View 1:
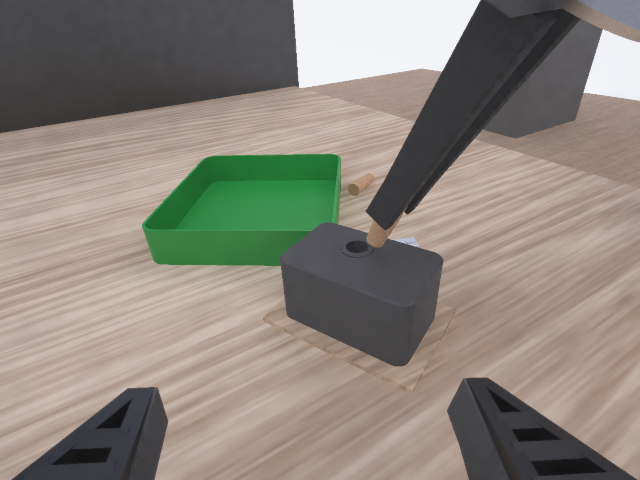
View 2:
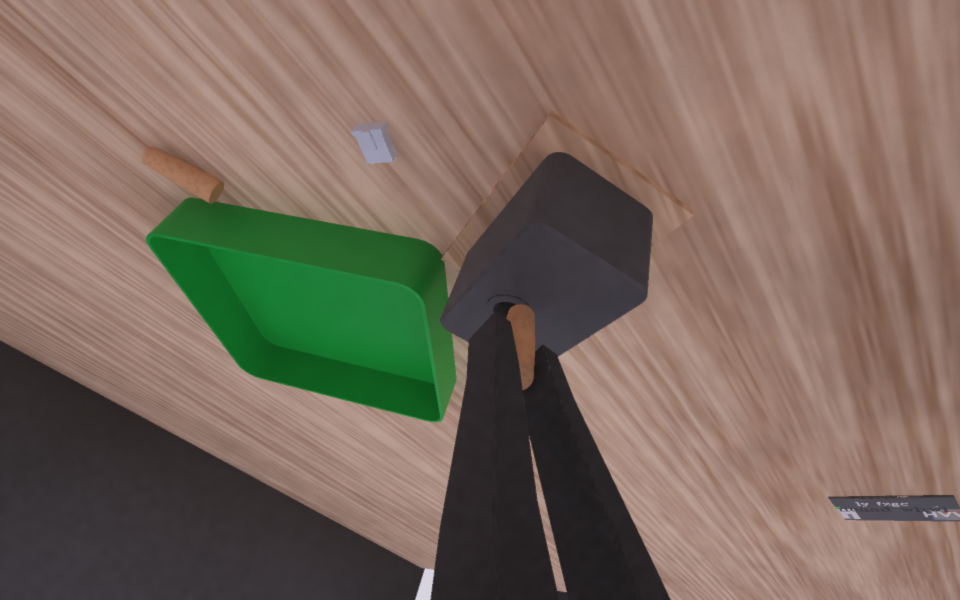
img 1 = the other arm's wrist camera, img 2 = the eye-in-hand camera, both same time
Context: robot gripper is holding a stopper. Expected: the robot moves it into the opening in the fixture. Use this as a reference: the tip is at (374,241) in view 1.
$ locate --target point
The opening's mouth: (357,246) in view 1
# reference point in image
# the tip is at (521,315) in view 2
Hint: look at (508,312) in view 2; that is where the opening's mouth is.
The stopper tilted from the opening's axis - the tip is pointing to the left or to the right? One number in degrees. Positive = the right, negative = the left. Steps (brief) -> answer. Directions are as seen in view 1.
Tip at (374,241)
10 mm back along its center line: (380,229)
If it were straight, that would be at (375,227)
The difference has a component of 5.6 px to the right
At about 1.62 px/mm, that's 5.6 / 1.62 = 3.5 mm
Its tail end leans asin(3.5 / 10) = 20° that way, so its tip points to the left
Final answer: -20

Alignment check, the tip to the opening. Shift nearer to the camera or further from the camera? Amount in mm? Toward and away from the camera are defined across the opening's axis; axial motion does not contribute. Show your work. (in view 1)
View 1: tip at (374,241), opening at (357,246)
View 2: tip at (521,315), opening at (508,312)
Let g be the gap along the axis, d the offset away from view 1's camera, and s the offset to the right in view 1
s ≈ 11.3 mm
In view 1 it looks 3.5 mm out along the axis: 0.84 g + 0.55 d - 0.01 s = 3.5
In view 2 it looks 5.4 mm across the axis (right is positive): -0.99 d - 0.12 s = 5.4
Solving: g = 8.8 mm, d = -6.8 mm
Final answer: 6.8 mm further
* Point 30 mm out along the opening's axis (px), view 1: (357,206)
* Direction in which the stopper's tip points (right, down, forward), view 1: [-0.29, 0.73, 0.62]
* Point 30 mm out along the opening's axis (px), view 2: (492,366)
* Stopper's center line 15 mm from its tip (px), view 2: (518,335)
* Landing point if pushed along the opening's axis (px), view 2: (525,300)
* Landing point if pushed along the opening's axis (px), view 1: (374,252)

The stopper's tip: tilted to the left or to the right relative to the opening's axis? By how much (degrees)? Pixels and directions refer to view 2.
3° left
